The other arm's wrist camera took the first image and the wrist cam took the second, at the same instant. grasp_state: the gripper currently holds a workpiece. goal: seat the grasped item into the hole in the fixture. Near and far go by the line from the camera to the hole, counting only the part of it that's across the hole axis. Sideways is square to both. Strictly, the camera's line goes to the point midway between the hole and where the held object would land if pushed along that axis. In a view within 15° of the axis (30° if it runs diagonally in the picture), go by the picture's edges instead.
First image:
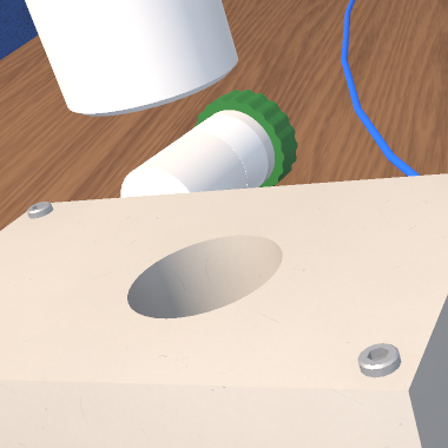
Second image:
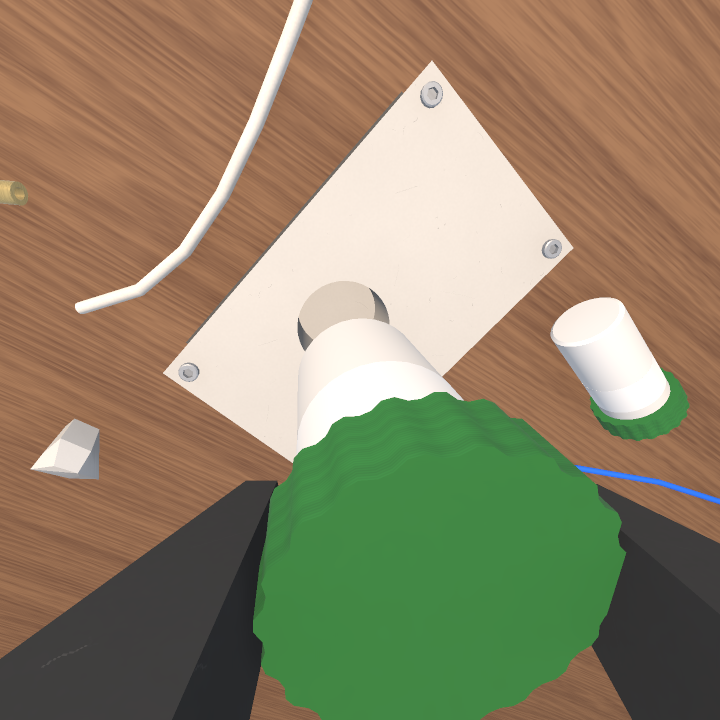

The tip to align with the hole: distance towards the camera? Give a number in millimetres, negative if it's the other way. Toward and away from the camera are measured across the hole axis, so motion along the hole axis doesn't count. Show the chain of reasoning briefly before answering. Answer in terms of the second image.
The second image: tip at [359, 376], hole at [344, 327]
The first image: tip at [155, 86], hole at [205, 273]
Let g be the gap along the axis, d the offset away from the second image's camera, and s the offset to the right in the second image
s ≈ -1.0 mm
In the second image it looks 11.8 mm out along the axis: 0.28 g + 0.96 d + 0.01 s = 11.8
In the first image it looks 31.1 mm out along the axis: 0.9 g + 0.2 d + 0.38 s = 31.1
Solving: g = 34.5 mm, d = 2.2 mm
Answer: 2.2

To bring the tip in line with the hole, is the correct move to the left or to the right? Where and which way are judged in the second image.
Right

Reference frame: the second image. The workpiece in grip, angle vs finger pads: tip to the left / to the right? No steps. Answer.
Left
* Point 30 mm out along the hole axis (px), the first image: [149, 116]
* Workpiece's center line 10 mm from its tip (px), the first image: [134, 24]
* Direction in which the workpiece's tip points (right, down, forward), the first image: [0.21, 0.85, 0.48]
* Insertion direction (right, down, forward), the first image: [0.21, 0.85, 0.48]
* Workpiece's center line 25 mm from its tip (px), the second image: [380, 432]
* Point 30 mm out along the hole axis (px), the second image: [357, 360]
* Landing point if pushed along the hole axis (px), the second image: [343, 335]
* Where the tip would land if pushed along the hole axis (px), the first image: [218, 268]

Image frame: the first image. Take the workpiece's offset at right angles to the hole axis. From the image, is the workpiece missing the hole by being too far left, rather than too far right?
No

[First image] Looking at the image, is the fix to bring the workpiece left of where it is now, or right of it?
The fix is to bring it left.
